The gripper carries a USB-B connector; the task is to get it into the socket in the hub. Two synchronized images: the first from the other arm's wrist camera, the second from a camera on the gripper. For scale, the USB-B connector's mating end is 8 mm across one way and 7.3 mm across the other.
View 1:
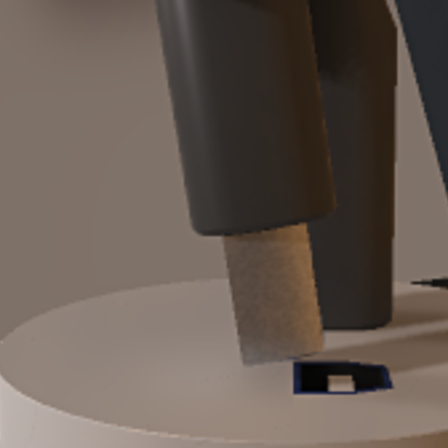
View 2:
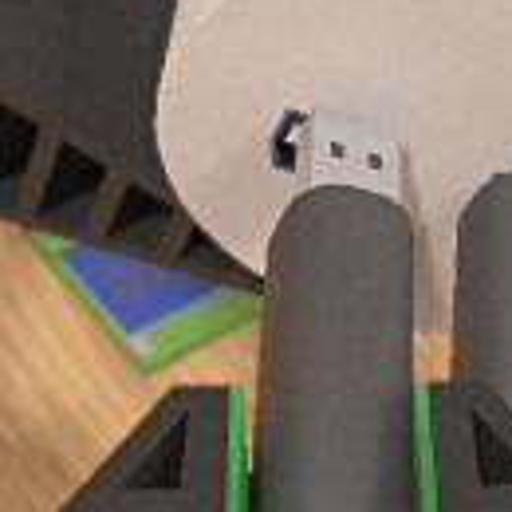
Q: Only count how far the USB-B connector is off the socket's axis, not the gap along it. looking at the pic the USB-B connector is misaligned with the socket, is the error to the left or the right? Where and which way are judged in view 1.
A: to the left

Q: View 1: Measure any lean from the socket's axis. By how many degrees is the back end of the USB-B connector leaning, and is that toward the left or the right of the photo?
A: 8°, toward the left.
